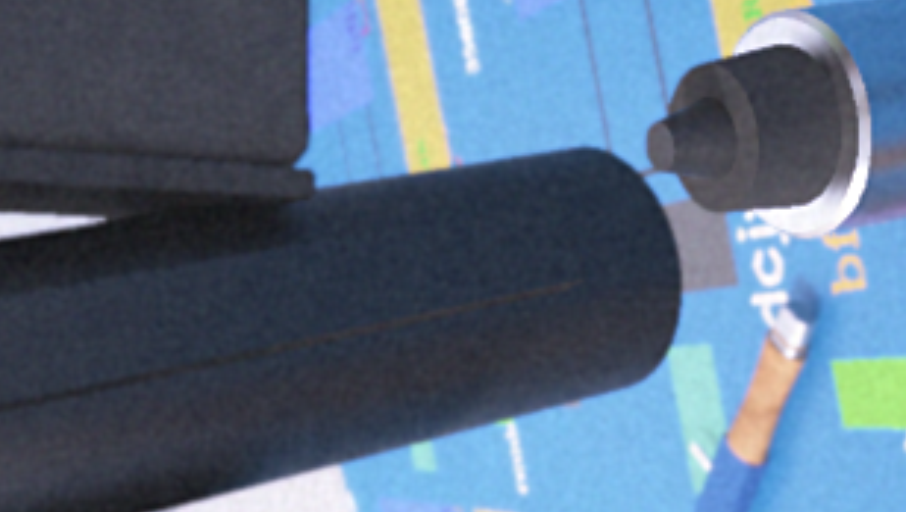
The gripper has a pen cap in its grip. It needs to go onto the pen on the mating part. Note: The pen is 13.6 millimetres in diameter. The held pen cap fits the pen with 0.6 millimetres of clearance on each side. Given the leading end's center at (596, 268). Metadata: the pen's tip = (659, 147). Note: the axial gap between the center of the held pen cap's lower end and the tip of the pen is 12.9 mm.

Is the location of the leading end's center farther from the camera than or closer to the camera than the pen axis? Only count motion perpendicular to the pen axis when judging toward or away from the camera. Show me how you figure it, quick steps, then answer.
Leading end at (596, 268), pen at (659, 147)
Gap along the axis ≈ 12.9 mm
Pushed straight on, it lands at (745, 239)
Its miss has a component of 69.8 px closer to the camera
Scale that way ≈ 7.62 px/mm
Offset = 69.8 / 7.62 = 9.2 mm
Answer: Closer

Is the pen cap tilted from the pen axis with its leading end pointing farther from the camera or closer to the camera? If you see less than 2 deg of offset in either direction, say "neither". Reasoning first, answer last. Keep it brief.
If it were straight, the pen cap would be seen about 60° from end-on
It's seen about 50° from end-on
Its back end leans 60 - 50 = 10° closer to the camera, so its leading end points farther from the camera
Answer: Farther

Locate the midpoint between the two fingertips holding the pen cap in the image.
(253, 370)

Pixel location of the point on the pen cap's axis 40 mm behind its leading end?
(73, 378)

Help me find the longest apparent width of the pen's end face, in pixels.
51 px

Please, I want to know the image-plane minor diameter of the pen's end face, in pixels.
29 px

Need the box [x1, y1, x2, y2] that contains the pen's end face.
[645, 121, 674, 172]

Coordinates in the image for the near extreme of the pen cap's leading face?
(683, 257)

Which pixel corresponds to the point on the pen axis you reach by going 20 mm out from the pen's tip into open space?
(434, 184)

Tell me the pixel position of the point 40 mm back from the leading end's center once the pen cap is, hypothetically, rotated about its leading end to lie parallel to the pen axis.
(42, 376)

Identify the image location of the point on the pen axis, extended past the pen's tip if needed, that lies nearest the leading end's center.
(517, 170)
